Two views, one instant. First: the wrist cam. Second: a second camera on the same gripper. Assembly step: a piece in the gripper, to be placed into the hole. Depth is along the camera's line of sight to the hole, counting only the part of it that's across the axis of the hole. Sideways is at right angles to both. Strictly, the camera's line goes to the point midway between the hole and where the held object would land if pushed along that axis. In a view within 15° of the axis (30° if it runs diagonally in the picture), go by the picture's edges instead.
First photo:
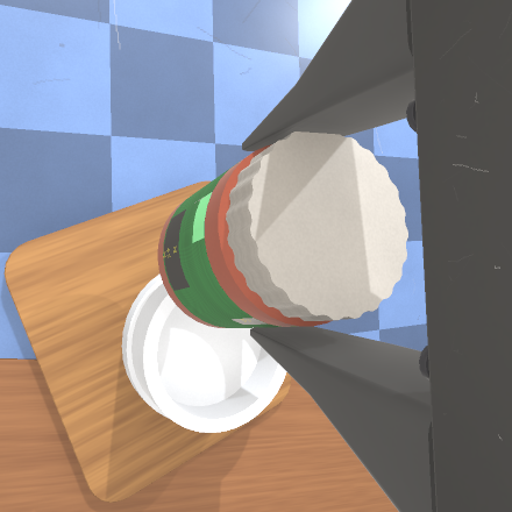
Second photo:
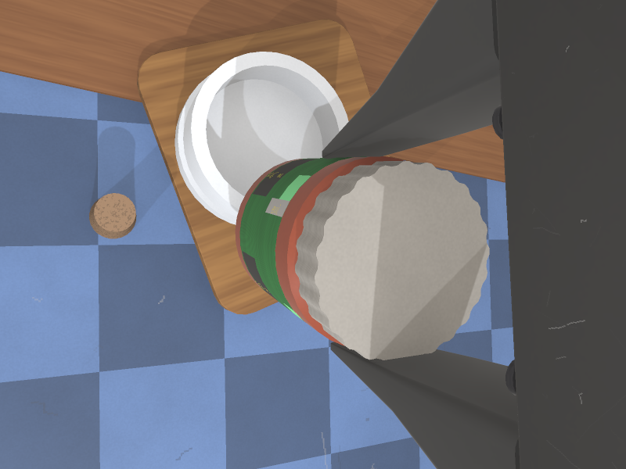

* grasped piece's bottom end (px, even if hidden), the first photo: x=222, y=258
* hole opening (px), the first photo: x=222, y=349
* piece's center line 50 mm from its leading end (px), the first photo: x=297, y=233
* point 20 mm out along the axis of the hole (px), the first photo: x=246, y=360
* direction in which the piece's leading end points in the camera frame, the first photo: [-0.44, 0.20, 0.88]
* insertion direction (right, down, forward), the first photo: [-0.44, 0.04, 0.90]
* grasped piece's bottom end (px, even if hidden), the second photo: x=303, y=230
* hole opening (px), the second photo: x=276, y=135
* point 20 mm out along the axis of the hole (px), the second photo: x=296, y=123
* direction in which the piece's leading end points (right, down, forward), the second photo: [-0.39, -0.13, 0.91]
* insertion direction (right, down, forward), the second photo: [-0.40, 0.04, 0.92]
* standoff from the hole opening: 12.4 mm
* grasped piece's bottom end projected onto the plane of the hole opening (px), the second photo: x=290, y=231
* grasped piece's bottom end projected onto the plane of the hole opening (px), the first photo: x=209, y=257
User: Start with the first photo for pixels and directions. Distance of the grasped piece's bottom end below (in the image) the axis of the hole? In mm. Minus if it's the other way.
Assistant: -33.0
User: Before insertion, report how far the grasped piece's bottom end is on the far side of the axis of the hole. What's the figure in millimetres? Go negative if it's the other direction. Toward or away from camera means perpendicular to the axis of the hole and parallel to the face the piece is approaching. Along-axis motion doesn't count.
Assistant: -16.2
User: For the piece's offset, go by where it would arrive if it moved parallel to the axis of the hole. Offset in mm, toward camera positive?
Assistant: 16.2 mm
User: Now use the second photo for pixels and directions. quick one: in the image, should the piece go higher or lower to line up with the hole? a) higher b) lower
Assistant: a
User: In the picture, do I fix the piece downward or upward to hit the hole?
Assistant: Fix it upward in the picture.
